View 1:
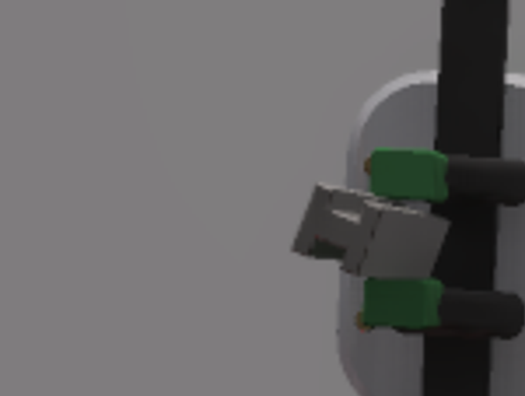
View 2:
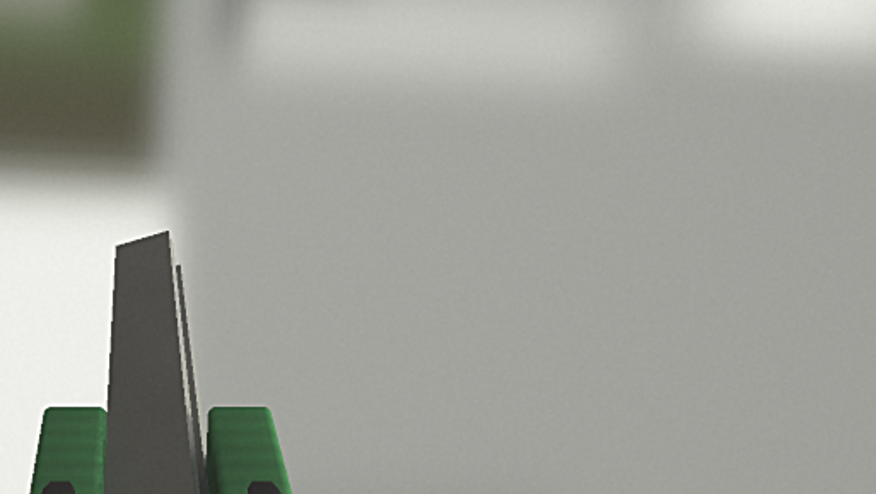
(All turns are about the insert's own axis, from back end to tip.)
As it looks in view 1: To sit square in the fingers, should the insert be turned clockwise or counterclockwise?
counterclockwise
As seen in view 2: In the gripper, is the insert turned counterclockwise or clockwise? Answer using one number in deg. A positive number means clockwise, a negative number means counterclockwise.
-18
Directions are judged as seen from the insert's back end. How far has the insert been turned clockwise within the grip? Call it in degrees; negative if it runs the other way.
-18
